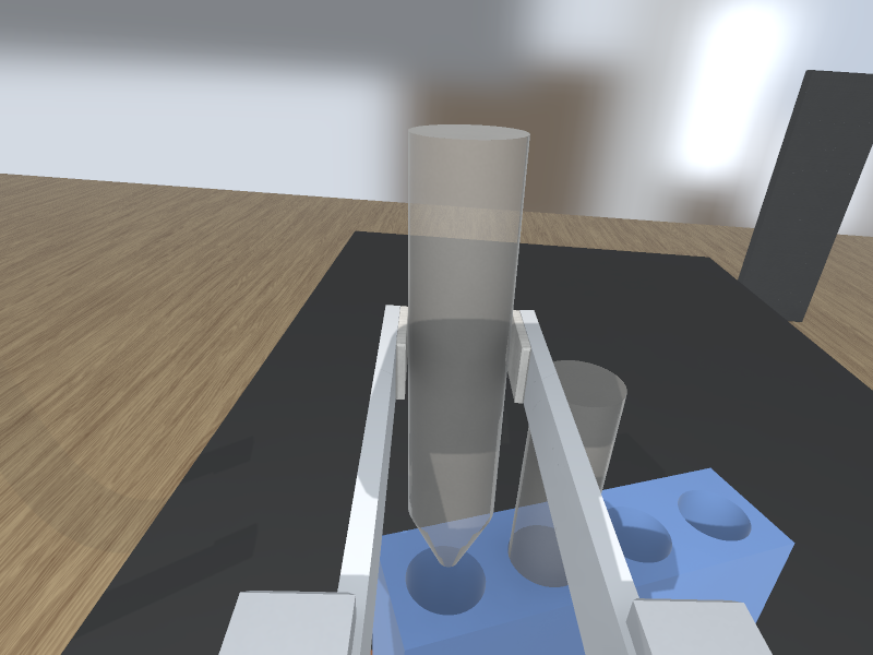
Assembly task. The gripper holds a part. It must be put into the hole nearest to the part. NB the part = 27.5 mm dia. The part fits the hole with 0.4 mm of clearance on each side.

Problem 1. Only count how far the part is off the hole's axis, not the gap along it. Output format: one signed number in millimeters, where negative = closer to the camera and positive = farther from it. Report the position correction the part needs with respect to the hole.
1.4

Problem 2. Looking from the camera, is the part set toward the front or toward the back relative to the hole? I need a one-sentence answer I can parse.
It is set toward the front.

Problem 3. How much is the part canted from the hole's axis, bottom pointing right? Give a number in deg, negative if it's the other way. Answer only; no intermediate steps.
+2

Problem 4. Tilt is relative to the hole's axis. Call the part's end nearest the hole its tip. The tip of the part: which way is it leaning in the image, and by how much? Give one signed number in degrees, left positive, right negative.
-2°

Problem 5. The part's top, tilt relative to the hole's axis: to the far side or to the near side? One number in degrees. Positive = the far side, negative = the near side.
-1

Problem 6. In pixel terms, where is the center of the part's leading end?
(448, 558)

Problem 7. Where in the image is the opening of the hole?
(445, 578)

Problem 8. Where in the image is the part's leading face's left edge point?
(438, 557)

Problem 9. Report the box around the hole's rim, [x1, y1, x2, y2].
[405, 546, 485, 614]

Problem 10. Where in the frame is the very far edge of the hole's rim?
(448, 546)

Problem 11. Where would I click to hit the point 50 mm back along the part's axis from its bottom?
(453, 441)

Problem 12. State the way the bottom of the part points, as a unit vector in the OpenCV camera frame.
[-0.02, 0.89, 0.45]

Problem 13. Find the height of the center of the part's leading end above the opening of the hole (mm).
11.5 mm

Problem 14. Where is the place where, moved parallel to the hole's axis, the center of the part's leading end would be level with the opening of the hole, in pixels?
(445, 581)

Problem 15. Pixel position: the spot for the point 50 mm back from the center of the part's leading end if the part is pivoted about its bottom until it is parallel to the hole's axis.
(459, 440)

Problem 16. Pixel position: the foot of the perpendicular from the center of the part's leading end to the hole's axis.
(447, 555)
